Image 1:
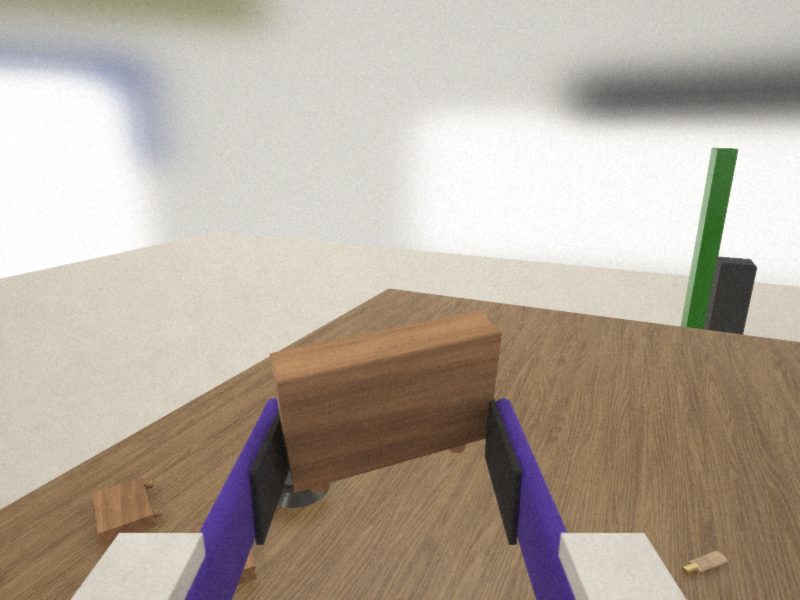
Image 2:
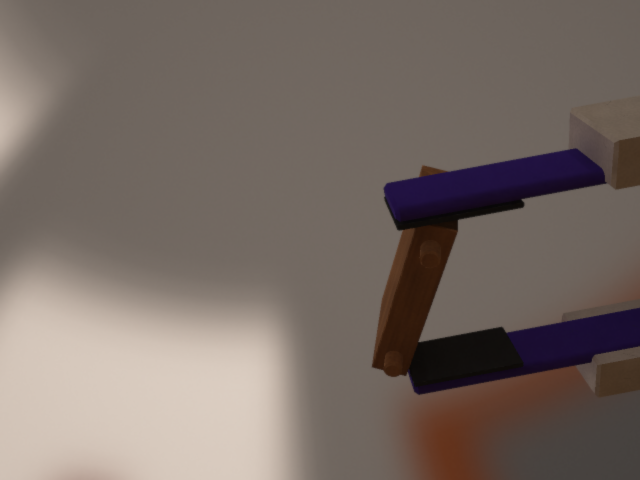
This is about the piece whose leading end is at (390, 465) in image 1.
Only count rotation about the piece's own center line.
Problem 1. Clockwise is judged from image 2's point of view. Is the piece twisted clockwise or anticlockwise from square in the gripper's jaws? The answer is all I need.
clockwise
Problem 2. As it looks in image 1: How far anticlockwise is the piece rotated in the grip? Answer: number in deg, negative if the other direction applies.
20
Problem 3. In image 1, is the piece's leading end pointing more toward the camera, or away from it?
away
